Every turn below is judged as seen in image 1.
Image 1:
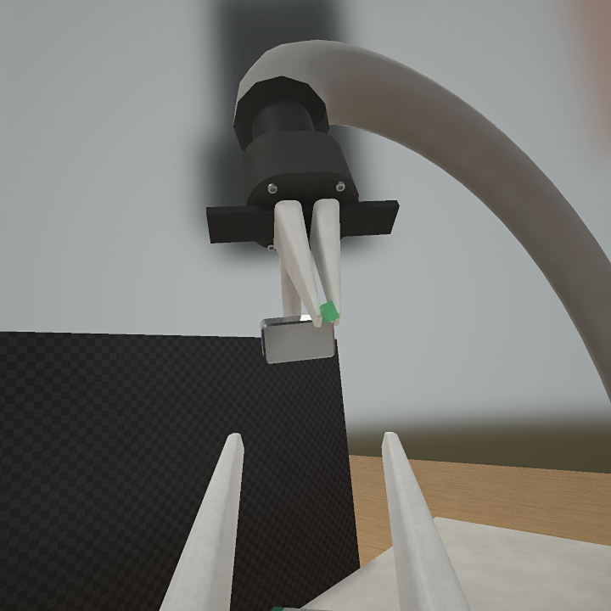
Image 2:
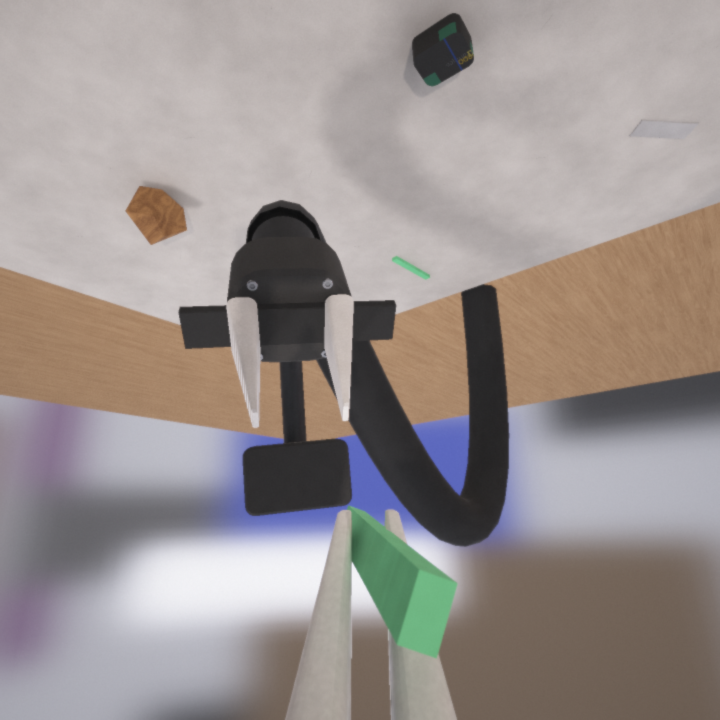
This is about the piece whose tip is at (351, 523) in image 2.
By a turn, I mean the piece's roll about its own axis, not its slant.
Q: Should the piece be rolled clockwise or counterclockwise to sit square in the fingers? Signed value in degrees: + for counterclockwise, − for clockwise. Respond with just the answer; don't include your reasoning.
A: -20
